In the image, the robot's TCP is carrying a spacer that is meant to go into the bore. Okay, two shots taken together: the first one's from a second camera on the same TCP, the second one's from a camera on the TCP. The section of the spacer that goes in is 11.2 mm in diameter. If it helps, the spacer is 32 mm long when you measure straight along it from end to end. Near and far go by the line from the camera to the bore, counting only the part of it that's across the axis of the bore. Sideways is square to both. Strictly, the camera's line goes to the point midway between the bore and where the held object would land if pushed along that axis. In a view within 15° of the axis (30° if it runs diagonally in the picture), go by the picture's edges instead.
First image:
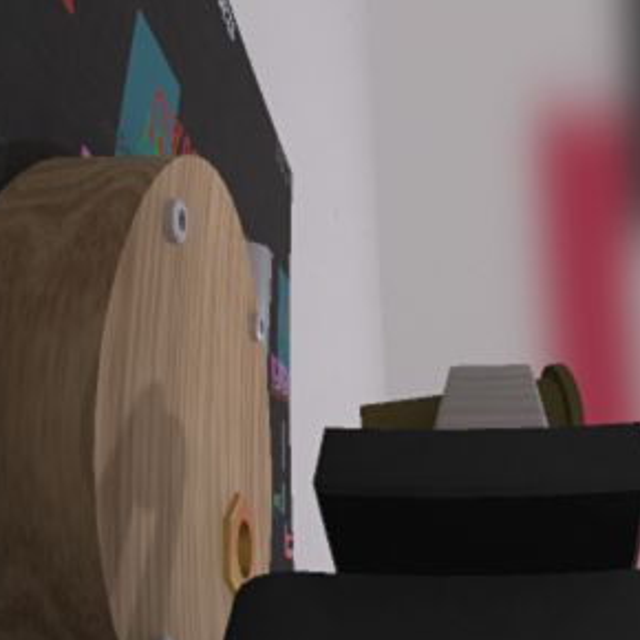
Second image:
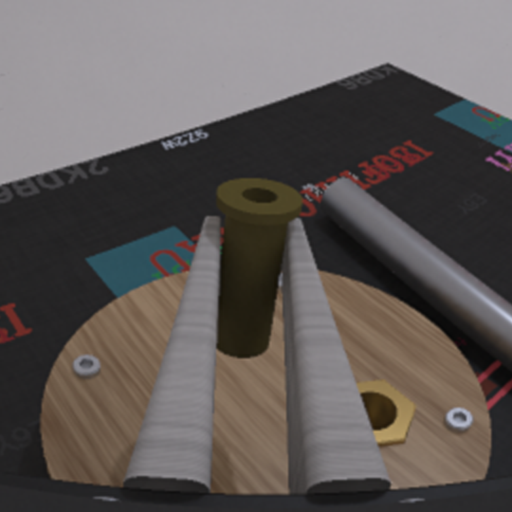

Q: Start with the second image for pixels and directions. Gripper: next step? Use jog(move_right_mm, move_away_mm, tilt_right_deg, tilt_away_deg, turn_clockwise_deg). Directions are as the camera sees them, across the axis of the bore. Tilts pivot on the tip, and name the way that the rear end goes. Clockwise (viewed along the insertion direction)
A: jog(29.5, 7.3, 0, -11, 0)
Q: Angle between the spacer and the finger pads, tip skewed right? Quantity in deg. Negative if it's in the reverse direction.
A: -4
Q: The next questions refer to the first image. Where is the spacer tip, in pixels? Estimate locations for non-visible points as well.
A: [366, 440]
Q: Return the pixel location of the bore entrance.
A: [244, 549]
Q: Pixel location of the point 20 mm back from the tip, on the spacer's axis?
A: [492, 421]
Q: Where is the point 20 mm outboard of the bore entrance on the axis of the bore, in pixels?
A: [355, 550]
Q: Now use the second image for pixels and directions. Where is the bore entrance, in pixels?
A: [372, 410]
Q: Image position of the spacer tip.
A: [240, 341]
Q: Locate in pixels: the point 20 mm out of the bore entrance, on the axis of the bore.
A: [389, 353]
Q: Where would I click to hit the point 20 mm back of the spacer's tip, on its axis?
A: [252, 255]
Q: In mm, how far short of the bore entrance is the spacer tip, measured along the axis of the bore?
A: 25 mm
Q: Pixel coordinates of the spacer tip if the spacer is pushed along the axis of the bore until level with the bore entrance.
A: [233, 413]
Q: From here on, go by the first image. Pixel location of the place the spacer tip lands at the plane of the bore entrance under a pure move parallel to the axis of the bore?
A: [208, 440]
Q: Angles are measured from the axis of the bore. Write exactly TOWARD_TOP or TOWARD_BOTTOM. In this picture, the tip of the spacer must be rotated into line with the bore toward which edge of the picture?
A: TOWARD_TOP
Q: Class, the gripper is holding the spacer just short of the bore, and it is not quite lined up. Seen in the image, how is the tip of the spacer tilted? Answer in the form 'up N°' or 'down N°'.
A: down 7°
